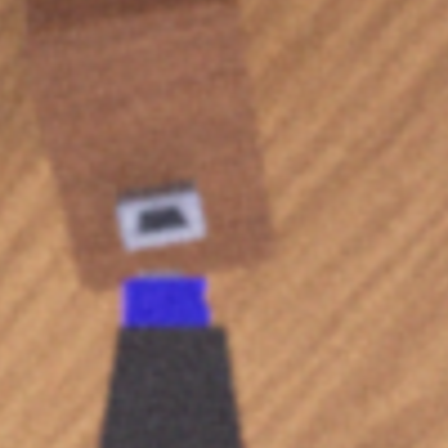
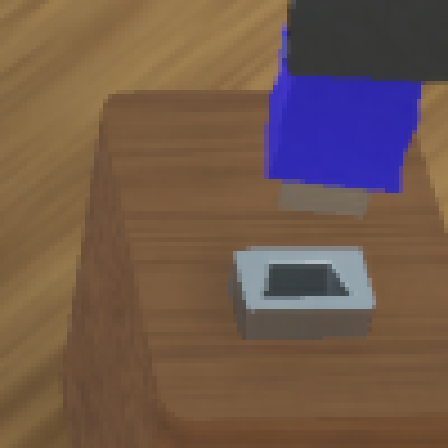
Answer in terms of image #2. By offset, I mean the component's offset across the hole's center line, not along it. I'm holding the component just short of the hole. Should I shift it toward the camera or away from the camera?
I should shift it away from the camera.
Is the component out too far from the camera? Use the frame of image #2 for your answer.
No
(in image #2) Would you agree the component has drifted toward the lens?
Yes
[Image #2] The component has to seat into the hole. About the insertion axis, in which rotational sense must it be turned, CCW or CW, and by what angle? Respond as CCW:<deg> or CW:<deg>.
CCW:10
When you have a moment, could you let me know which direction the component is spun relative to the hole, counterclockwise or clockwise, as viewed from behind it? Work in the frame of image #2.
Clockwise
